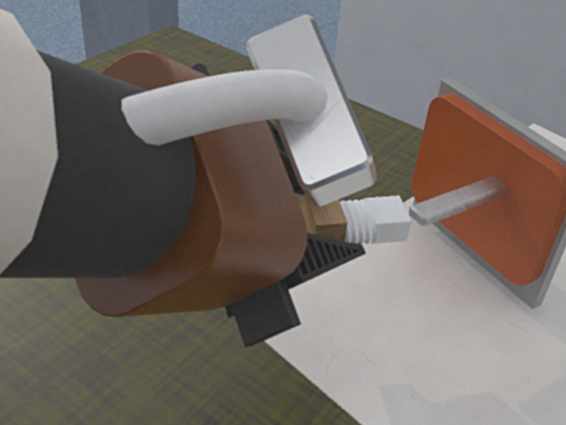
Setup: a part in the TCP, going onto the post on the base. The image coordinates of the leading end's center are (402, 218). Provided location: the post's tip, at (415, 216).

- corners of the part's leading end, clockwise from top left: (399, 194), (411, 221), (406, 241), (394, 215)
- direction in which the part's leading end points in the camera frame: [0.98, -0.08, 0.20]
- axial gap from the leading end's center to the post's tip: 0.0067 m
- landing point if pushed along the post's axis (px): (413, 214)
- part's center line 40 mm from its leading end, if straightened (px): (338, 242)
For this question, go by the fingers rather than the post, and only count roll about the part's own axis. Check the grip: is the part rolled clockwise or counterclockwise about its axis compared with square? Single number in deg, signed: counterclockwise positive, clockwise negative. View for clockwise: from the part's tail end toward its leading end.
29
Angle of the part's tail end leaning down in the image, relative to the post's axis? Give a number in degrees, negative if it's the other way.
-15
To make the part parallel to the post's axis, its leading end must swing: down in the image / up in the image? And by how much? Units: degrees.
up, 15°
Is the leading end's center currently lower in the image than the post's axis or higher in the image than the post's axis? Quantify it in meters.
higher, 0.0016 m
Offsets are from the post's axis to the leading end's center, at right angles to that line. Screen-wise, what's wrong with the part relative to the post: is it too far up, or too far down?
It's too far up on the screen.
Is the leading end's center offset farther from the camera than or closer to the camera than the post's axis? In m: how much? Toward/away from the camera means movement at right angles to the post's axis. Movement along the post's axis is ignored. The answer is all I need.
farther, 0.0013 m
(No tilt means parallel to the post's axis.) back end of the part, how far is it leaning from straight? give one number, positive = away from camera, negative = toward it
+14°
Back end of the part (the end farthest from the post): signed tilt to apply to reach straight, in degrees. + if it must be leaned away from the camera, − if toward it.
-14°
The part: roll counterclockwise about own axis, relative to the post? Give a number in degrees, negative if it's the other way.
-3
